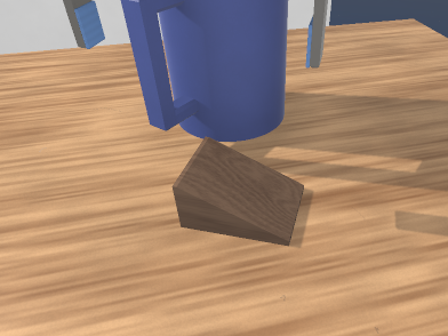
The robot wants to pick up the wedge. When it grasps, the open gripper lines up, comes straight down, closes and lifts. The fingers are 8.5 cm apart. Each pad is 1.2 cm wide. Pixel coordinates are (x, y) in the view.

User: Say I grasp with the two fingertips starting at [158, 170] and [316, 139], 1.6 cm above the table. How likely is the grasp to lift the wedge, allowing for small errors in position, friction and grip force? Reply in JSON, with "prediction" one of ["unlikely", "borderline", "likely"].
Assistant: {"prediction": "unlikely"}
